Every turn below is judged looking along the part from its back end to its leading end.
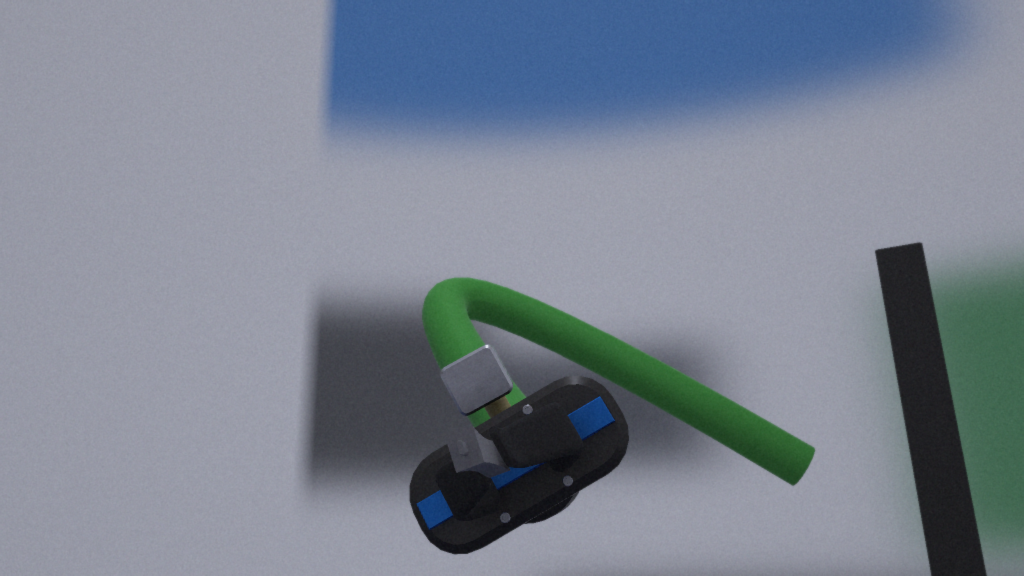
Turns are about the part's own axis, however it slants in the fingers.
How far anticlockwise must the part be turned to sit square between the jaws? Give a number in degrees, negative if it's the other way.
-10

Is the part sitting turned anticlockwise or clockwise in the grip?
anticlockwise
